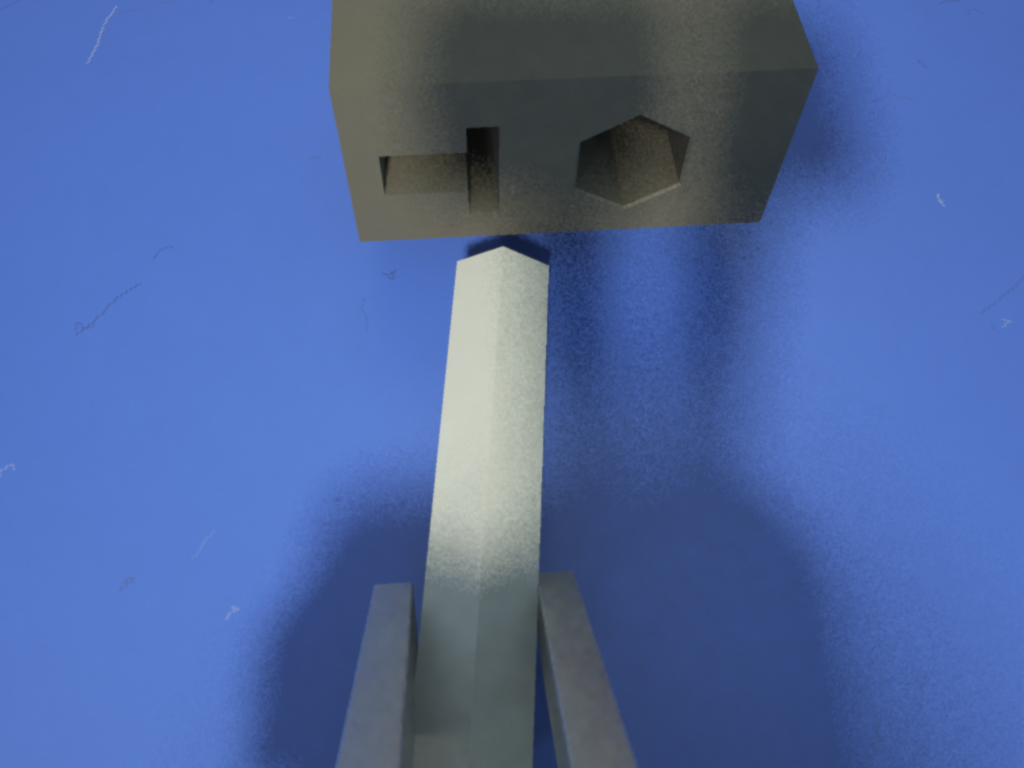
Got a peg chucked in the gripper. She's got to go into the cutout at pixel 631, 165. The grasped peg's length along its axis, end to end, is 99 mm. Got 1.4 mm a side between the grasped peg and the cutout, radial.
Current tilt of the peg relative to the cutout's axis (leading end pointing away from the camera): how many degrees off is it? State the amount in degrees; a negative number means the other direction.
1
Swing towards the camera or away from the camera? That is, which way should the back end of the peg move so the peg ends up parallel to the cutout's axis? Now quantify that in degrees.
Away, 1 degree
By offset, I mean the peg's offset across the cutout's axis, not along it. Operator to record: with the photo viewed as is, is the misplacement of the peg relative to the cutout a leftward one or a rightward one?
Leftward
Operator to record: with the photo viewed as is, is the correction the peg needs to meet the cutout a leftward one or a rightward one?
Rightward
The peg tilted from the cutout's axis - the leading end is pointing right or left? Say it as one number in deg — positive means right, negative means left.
7
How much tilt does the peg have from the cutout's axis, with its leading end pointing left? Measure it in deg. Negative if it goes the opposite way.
-7
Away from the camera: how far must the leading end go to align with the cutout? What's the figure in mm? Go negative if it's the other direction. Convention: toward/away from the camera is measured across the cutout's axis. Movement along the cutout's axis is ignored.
-14
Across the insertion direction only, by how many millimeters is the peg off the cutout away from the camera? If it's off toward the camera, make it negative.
+14 mm
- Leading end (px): (502, 279)
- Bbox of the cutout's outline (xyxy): [576, 119, 689, 205]
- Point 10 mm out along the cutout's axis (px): (639, 203)
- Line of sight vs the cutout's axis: 47 degrees
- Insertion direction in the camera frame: [-0.08, -0.86, 0.51]
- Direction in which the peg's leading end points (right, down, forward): [0.05, -0.85, 0.52]
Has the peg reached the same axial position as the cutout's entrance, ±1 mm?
No
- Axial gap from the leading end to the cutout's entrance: 13 mm
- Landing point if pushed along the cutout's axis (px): (498, 232)
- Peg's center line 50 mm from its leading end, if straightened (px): (523, 504)
